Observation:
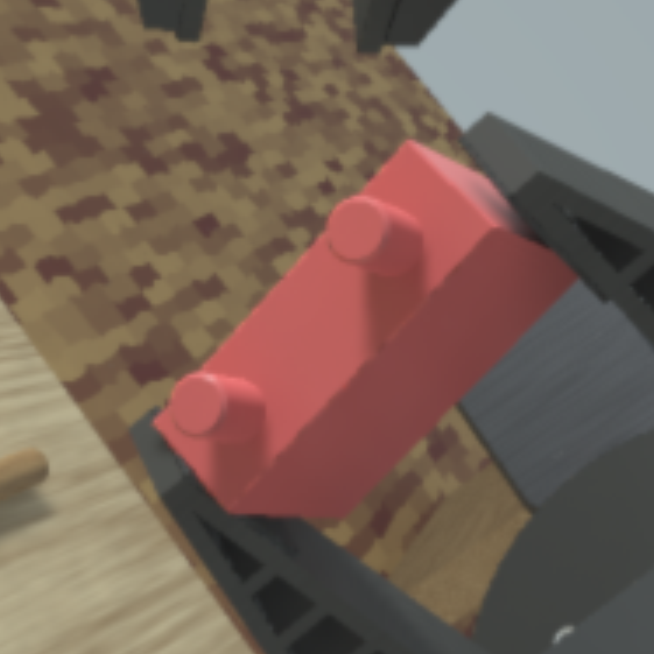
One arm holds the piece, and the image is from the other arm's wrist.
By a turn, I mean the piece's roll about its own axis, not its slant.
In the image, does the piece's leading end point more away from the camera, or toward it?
toward
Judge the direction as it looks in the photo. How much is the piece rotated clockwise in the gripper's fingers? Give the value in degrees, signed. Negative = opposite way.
-5
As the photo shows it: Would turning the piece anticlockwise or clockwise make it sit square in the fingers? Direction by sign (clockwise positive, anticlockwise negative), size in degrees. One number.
5
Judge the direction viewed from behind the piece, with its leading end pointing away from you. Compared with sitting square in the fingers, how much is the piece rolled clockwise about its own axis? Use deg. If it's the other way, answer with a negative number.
5
